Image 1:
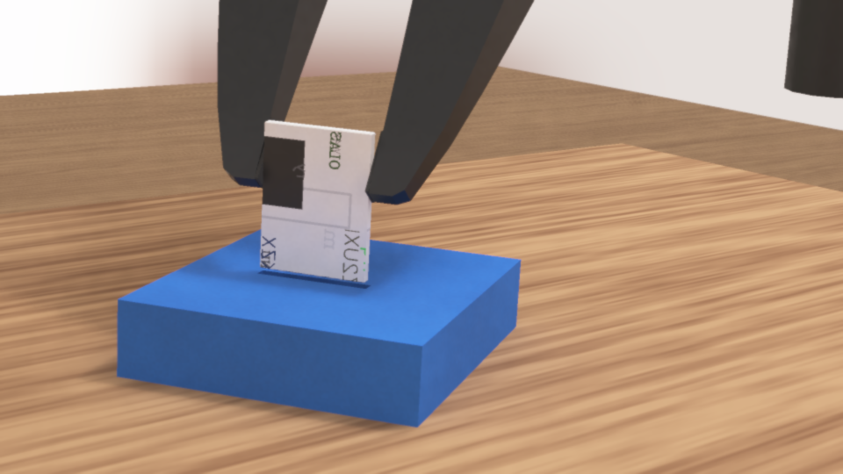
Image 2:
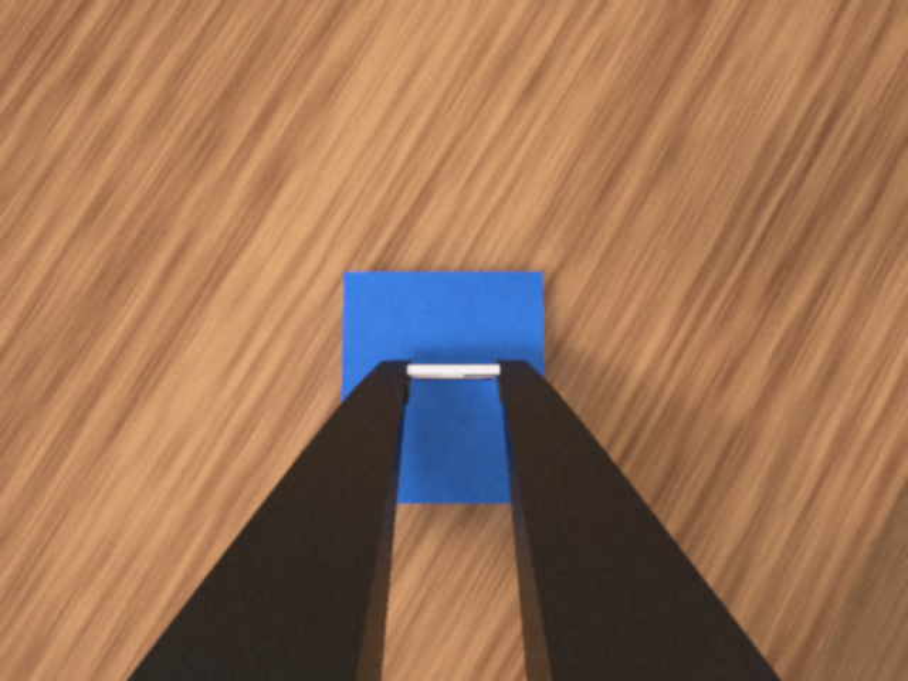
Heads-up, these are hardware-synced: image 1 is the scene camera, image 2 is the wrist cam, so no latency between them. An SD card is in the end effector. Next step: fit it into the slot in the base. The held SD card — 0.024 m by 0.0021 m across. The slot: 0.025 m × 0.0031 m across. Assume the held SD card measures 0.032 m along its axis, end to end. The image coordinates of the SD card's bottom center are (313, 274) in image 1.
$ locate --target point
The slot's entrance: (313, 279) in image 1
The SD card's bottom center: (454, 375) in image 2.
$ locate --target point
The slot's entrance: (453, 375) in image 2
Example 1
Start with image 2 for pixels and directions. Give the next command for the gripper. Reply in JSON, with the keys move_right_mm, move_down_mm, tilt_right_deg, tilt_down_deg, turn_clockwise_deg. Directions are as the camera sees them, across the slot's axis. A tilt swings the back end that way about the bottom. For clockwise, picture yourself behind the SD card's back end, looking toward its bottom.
{"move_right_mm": -0.1, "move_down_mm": 0.0, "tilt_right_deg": 0, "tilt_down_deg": 0, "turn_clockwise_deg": 0}

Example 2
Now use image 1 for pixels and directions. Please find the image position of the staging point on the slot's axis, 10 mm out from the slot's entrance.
(315, 234)

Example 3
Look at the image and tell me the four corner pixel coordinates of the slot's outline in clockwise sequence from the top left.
(257, 273), (262, 270), (371, 285), (365, 288)

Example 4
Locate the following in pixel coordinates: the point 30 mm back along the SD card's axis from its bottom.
(319, 136)

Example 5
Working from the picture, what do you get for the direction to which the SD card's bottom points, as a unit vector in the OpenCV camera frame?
[-0.06, 0.97, 0.24]

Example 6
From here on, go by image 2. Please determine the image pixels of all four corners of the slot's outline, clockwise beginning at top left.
(414, 370), (493, 370), (493, 380), (414, 380)

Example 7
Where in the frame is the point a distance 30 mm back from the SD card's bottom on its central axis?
(453, 369)

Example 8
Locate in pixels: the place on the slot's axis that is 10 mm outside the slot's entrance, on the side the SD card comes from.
(453, 373)

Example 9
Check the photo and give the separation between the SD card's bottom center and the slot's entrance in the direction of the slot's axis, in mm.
1.1 mm

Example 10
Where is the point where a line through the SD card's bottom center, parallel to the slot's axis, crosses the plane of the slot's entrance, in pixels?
(454, 375)

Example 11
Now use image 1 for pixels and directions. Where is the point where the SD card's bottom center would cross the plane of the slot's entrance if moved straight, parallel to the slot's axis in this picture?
(313, 279)
